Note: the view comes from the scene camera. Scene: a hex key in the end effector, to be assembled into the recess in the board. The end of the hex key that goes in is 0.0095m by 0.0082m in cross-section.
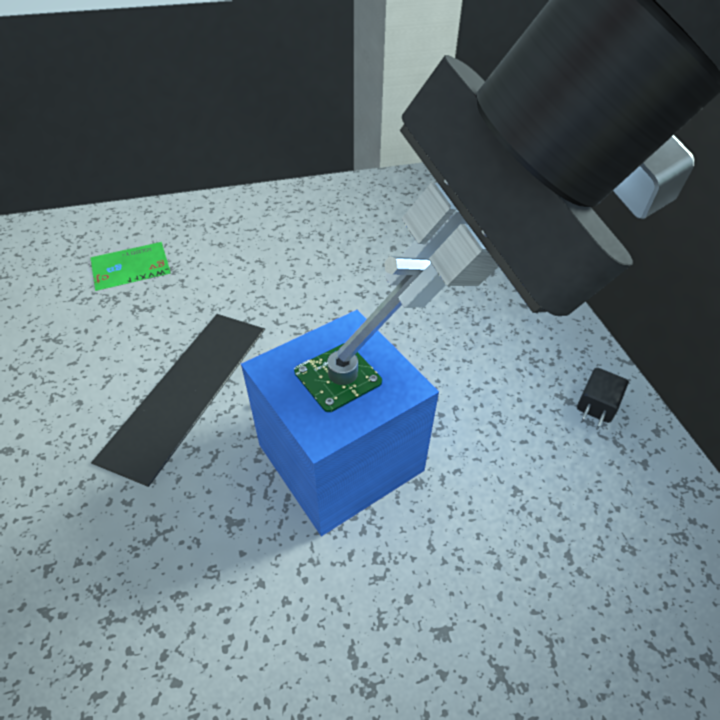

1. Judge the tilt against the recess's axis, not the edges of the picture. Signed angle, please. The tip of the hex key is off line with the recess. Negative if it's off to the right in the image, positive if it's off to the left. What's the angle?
33°
